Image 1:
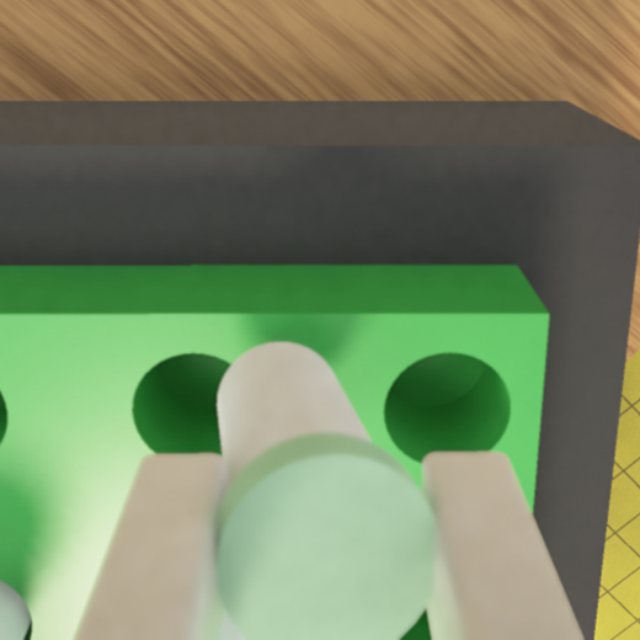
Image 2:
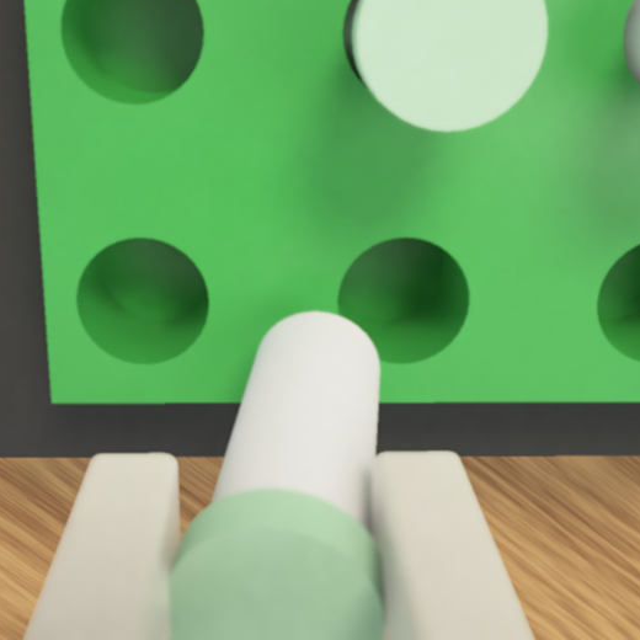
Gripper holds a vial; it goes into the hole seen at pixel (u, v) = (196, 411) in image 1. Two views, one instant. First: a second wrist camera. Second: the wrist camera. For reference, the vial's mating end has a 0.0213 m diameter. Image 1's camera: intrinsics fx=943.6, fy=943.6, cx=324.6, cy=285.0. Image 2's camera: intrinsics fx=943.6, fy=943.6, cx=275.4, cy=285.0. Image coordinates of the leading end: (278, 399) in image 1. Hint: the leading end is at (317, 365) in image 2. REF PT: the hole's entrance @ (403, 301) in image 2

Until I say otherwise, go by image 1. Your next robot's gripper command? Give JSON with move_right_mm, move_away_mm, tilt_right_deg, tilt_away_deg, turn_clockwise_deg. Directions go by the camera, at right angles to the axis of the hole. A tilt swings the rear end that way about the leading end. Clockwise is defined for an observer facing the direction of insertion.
{"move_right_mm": -14.3, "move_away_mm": 10.9, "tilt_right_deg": -6, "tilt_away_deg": 9, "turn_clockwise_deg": 0}

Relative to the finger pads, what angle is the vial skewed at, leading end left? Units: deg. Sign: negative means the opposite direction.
8

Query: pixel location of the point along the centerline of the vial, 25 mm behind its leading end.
(294, 450)

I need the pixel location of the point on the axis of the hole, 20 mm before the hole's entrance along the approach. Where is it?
(181, 465)

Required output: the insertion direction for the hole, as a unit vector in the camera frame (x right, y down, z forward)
[-0.01, -0.32, 0.95]

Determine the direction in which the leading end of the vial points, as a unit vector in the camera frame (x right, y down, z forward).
[-0.14, -0.18, 0.97]

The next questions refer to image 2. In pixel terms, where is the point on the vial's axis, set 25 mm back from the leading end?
(303, 445)

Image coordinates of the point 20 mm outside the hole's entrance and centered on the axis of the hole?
(420, 337)

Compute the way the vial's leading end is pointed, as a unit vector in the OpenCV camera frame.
[0.13, -0.40, 0.91]

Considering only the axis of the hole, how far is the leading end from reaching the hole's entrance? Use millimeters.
11 mm

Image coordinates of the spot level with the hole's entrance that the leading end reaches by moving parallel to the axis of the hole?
(314, 343)

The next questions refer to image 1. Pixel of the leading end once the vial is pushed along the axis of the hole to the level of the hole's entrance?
(280, 372)
